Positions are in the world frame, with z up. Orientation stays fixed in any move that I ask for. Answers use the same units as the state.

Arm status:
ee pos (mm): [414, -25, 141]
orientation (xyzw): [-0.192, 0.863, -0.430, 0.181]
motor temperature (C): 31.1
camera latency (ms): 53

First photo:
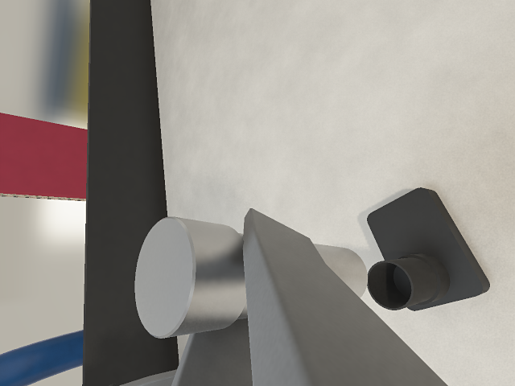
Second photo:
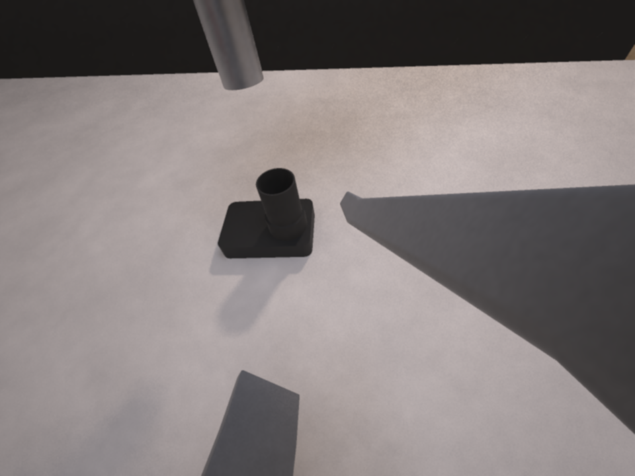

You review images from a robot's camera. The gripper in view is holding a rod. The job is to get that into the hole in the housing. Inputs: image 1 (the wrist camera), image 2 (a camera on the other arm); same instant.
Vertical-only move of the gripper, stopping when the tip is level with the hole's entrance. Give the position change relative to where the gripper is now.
[0, 0, -67]
